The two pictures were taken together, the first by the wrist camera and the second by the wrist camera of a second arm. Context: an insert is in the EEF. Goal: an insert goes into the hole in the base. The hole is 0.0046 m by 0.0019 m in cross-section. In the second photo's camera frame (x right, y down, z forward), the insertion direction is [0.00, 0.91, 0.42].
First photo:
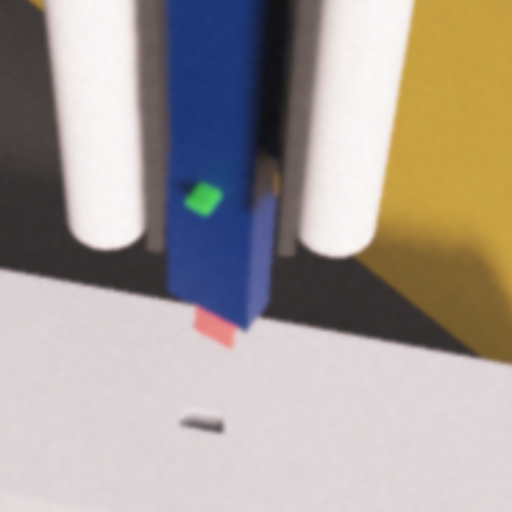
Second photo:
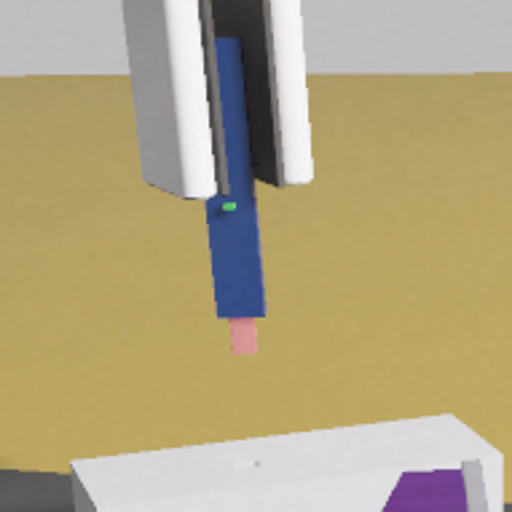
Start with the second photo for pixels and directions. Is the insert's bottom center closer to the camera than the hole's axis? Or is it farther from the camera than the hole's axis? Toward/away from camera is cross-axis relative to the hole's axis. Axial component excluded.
closer

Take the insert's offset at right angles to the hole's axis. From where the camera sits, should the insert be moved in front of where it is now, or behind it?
behind

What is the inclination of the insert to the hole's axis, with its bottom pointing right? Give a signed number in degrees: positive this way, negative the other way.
2
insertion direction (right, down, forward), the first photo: [-0.06, 0.54, 0.84]
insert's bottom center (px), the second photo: [245, 352]
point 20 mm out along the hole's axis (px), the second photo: [240, 350]
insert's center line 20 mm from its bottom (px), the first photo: [220, 208]
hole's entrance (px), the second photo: [246, 464]
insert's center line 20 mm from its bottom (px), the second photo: [234, 231]
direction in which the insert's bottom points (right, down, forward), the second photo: [0.04, 0.90, 0.44]
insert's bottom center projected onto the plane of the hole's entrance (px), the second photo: [251, 466]
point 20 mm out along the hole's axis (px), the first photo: [213, 321]
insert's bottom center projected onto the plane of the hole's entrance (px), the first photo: [206, 433]
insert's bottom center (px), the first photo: [217, 334]

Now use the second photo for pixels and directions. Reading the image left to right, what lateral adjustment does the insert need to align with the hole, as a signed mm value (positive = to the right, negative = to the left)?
-0.8 mm

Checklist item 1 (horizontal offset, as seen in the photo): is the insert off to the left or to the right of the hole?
Right
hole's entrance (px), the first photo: [203, 421]
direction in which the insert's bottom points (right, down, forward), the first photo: [-0.02, 0.55, 0.84]

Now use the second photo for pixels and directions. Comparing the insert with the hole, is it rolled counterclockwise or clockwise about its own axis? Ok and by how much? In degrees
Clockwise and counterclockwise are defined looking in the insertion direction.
21° clockwise

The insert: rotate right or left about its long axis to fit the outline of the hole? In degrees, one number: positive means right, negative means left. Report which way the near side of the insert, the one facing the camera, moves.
21
